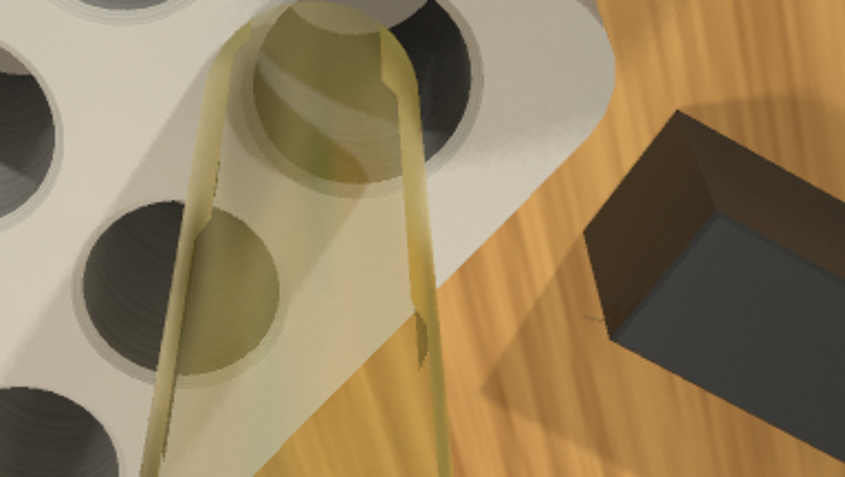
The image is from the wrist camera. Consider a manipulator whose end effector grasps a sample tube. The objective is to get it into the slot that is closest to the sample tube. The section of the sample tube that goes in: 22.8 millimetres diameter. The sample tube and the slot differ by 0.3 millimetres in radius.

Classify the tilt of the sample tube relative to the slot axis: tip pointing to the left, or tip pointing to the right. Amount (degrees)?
0 degrees
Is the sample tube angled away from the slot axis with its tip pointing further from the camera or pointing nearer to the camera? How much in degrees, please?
0 degrees
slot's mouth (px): (361, 88)
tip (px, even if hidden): (309, 102)
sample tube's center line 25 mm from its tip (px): (306, 205)
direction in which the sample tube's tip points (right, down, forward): [0.12, -0.58, 0.80]
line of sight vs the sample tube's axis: 22 degrees
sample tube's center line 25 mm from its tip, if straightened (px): (305, 205)
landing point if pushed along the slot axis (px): (310, 91)
